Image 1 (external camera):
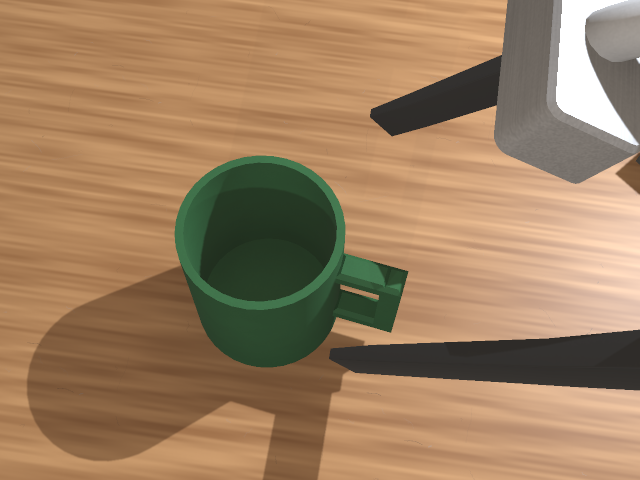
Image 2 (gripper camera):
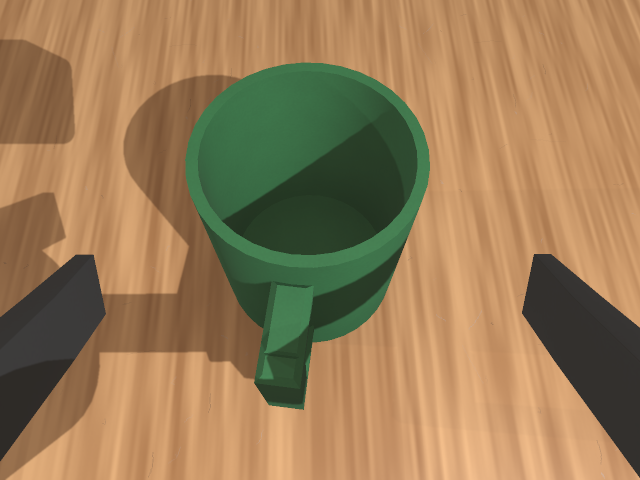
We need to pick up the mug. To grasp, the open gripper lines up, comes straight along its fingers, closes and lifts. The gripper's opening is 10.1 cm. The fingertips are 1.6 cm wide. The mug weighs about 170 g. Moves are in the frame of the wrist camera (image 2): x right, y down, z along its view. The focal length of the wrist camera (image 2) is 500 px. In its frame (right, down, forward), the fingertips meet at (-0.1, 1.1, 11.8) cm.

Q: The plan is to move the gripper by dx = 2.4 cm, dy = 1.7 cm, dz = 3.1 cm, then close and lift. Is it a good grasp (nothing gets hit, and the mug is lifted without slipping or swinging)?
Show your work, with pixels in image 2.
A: Open fingertips: (227, 333) and (565, 332)
Their height above the table: 5.2 cm
Way in: clear.
The fingers overlap it by 2.3 cm from their tips.
Width at the pads: 1.7 cm
Once gripped, the pads press on it head-on.
Weight: about 170 g
Center of mass: (307, 241)
The pads can hold that.
Answer: Yes

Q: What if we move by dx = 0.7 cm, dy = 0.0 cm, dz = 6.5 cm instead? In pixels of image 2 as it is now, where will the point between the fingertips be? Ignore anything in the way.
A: (334, 269)

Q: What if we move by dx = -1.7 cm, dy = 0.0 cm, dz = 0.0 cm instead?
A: (241, 284)

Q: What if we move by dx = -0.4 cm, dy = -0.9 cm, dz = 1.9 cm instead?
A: (302, 244)

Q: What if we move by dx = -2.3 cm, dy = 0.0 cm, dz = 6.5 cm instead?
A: (253, 269)
